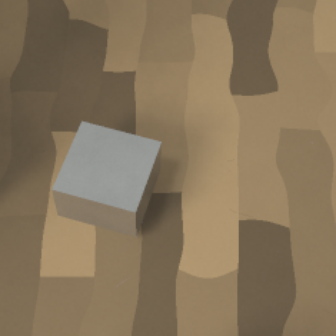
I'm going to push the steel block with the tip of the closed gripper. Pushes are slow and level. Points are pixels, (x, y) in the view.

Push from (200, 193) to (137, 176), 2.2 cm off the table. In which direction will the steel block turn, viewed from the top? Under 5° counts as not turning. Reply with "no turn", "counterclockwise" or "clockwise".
no turn
